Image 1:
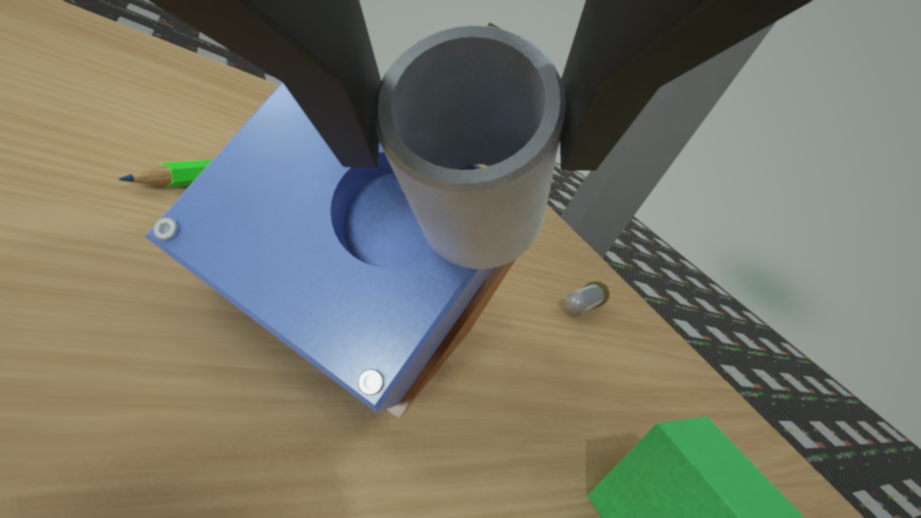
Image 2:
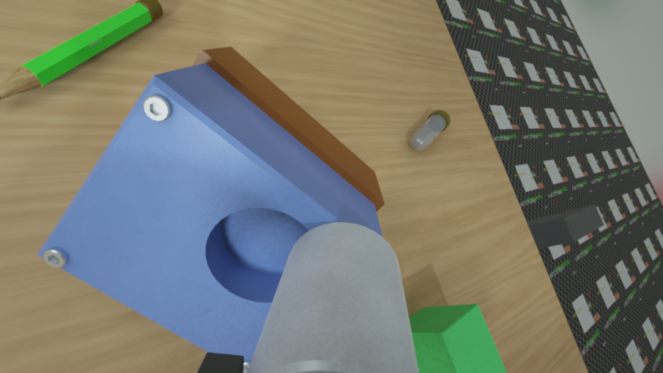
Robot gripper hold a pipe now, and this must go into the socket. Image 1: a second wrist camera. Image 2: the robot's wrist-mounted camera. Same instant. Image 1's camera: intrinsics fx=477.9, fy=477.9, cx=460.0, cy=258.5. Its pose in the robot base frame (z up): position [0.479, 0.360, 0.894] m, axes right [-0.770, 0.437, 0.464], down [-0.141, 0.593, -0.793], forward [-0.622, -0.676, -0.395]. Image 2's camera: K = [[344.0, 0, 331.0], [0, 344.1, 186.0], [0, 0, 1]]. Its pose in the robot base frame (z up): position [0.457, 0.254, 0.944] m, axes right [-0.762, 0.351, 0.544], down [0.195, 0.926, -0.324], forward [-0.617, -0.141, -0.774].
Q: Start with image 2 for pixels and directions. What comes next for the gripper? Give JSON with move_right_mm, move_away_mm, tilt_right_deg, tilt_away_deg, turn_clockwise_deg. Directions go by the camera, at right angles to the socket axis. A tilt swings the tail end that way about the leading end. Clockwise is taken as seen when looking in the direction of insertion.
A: {"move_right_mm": -24.8, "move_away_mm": -0.6, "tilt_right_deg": 5, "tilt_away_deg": 3, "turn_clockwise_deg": 0}

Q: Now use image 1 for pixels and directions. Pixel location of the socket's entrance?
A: (392, 207)

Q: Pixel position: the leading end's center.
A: (481, 208)

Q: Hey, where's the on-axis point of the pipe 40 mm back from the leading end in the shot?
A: (471, 129)

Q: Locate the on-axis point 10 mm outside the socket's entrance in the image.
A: (387, 194)

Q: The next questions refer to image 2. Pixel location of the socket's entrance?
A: (262, 258)

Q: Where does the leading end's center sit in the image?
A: (342, 272)

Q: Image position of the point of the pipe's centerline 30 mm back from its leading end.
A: (336, 351)

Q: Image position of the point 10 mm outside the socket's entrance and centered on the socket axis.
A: (256, 279)

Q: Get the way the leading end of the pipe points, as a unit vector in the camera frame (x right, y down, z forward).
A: [0.08, -0.35, 0.93]

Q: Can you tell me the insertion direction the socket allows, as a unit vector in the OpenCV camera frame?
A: [0.00, -0.41, 0.91]

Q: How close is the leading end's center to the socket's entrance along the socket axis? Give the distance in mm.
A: 2 mm

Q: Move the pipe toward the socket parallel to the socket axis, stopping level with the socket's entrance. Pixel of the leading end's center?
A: (342, 269)

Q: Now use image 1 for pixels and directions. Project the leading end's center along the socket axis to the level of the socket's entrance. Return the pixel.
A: (480, 211)

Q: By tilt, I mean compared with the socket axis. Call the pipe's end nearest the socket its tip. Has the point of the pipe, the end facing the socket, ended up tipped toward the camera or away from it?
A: Toward the camera

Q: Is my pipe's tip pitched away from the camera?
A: No.
